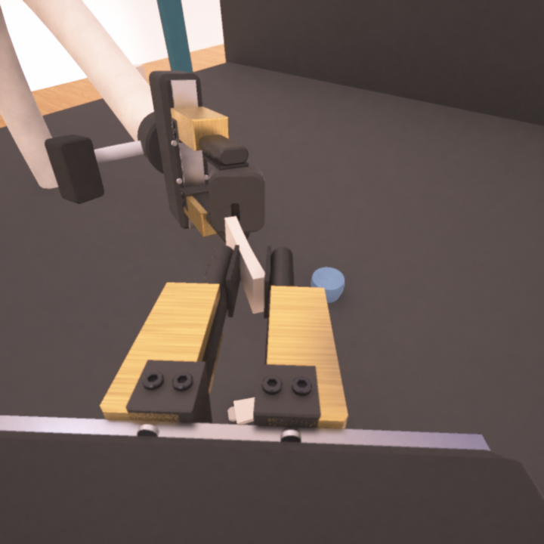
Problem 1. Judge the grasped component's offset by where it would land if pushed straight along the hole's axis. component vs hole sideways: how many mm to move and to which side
4.3 mm, right
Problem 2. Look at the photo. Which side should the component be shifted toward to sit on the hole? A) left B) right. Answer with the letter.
B
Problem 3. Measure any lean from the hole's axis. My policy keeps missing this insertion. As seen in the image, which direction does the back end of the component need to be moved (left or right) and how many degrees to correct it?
Left, 14 degrees
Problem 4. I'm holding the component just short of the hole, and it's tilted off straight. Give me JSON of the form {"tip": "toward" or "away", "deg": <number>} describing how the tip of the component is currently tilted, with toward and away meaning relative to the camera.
{"tip": "toward", "deg": 4}
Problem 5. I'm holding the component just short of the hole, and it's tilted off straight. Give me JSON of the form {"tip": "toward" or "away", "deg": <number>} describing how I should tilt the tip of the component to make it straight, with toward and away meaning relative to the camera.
{"tip": "away", "deg": 4}
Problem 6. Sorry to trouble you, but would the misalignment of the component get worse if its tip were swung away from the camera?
No
